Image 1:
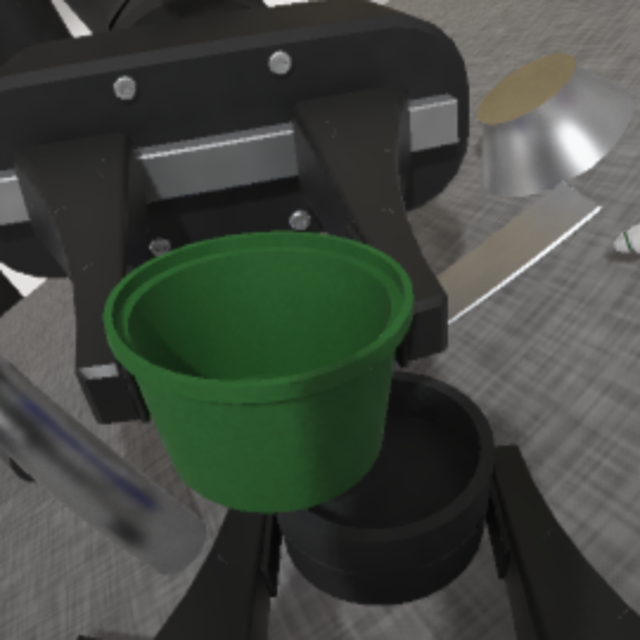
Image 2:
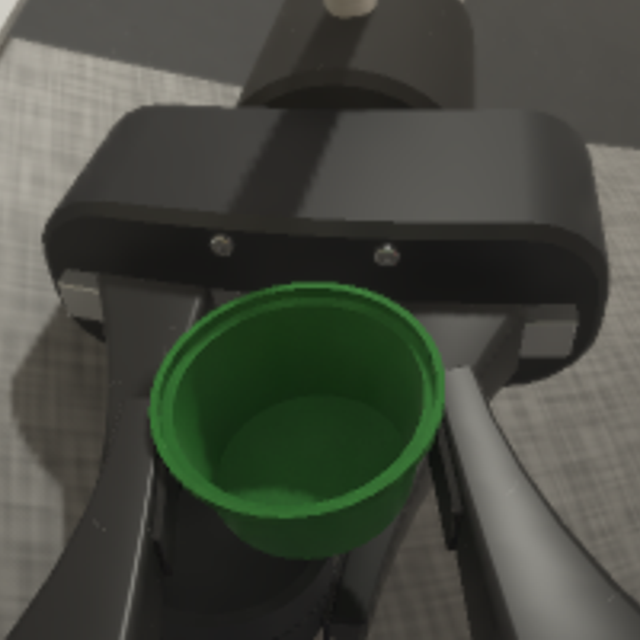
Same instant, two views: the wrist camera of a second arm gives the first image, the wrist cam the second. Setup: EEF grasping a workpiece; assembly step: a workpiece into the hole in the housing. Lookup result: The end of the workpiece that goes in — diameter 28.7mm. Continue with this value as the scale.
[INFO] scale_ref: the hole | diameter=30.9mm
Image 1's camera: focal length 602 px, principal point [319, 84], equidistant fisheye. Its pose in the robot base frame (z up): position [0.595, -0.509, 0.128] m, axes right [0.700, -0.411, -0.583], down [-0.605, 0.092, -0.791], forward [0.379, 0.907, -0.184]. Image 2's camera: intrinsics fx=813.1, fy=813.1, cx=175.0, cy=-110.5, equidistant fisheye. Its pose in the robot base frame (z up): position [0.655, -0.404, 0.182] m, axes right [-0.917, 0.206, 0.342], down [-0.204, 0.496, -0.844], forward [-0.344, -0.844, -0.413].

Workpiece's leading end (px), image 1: [274, 435]
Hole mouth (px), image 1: [378, 446]
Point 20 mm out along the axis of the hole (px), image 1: [371, 354]
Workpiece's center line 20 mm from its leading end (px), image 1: [259, 313]
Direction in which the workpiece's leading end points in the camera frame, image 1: [0.06, 0.98, 0.17]
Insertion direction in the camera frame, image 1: [0.10, 0.96, 0.27]
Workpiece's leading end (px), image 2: [312, 472]
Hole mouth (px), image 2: [215, 528]
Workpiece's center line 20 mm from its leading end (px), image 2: [298, 401]
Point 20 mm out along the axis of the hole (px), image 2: [200, 458]
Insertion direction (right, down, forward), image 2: [0.13, 0.96, 0.25]
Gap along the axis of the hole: 11.3 mm
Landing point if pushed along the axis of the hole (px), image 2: [314, 510]
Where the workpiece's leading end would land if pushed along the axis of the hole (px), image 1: [286, 481]
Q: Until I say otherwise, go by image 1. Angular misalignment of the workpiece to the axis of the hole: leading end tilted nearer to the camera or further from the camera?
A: Nearer
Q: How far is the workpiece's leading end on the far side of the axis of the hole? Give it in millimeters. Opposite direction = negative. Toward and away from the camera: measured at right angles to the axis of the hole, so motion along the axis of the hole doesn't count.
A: -4.5
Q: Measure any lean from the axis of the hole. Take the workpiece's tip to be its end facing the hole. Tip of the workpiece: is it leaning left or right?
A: Left.
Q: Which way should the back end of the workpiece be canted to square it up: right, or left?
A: It should be canted left.
